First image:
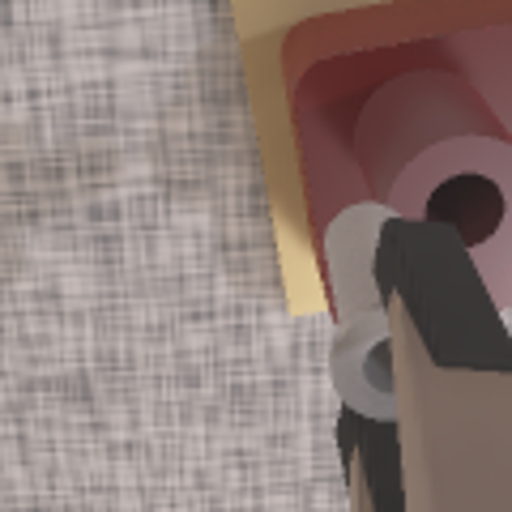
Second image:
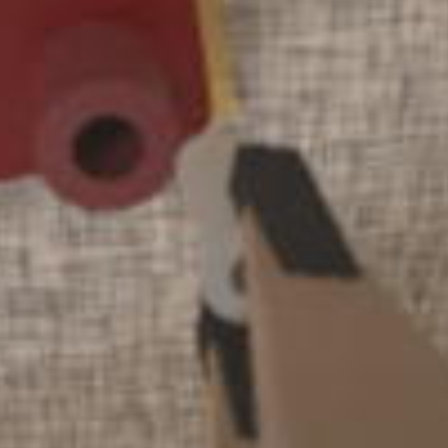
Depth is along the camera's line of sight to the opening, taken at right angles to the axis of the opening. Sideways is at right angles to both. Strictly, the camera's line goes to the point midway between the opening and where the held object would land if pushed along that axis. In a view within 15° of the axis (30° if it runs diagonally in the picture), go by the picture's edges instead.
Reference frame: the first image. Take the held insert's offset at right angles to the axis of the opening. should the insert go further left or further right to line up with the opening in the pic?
further right
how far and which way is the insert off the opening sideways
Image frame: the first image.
15 mm left
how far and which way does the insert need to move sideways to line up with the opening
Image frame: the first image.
15 mm right
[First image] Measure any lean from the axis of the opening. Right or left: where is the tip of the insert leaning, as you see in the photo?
right
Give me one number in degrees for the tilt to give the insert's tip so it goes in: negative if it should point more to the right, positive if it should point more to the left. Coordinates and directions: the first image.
+2°
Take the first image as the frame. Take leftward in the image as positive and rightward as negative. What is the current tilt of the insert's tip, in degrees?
-2°
